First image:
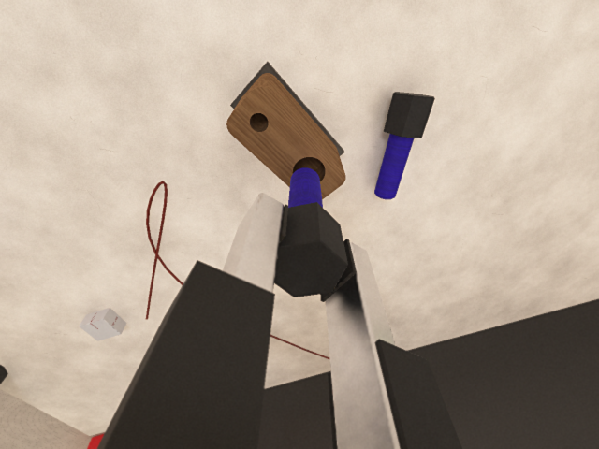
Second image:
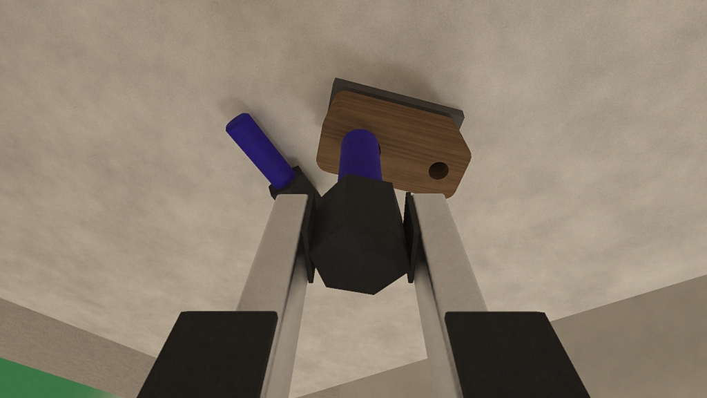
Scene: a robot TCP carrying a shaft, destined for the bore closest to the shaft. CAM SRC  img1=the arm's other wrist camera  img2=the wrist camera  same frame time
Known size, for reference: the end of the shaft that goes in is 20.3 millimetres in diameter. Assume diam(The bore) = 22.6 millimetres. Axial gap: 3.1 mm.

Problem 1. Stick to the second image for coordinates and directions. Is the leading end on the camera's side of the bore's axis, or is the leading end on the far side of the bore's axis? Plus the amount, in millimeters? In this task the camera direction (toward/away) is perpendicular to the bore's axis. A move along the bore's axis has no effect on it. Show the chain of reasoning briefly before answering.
The second image: leading end at (359, 145), bore at (360, 151)
The first image: leading end at (305, 180), bore at (309, 172)
Let g be the gap along the axis, d the offset away from the second image's camera, and s the offset to the right in the second image
s ≈ -0.9 mm
In the second image it looks -3.5 mm out along the axis: 0.42 g + 0.91 d + 0.01 s = -3.5
In the first image it looks 5.1 mm out along the axis: 0.46 g - 0.6 d - 0.66 s = 5.1
Solving: g = 3.0 mm, d = -5.2 mm
So: Camera's side, 5.2 mm
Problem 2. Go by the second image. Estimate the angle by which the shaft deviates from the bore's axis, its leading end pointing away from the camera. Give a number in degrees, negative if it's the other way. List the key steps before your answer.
Leading end at (359, 145)
50 mm back along its center line: (360, 196)
If it were straight, that would be at (352, 192)
The difference has a component of 3.0 px away from the camera
At about 2.01 px/mm, that's 3.0 / 2.01 = 1.5 mm
Its back end leans asin(1.5 / 50) = 2° that way, so its leading end points towards the camera
So: -2
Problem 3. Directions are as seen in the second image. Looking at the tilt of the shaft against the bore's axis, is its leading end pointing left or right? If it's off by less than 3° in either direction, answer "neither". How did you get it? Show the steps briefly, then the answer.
Leading end at (359, 145)
50 mm back along its center line: (360, 196)
If it were straight, that would be at (352, 192)
The difference has a component of 8.1 px right
At about 2.37 px/mm, that's 8.1 / 2.37 = 3.4 mm
Its back end leans asin(3.4 / 50) = 4° that way, so its leading end points left
So: Left
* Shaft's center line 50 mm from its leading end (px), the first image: (305, 220)
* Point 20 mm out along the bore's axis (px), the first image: (310, 187)
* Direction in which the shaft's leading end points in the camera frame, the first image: [0.01, -0.57, 0.82]
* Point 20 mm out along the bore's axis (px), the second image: (358, 167)
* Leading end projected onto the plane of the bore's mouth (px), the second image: (360, 142)
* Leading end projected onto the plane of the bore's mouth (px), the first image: (304, 178)
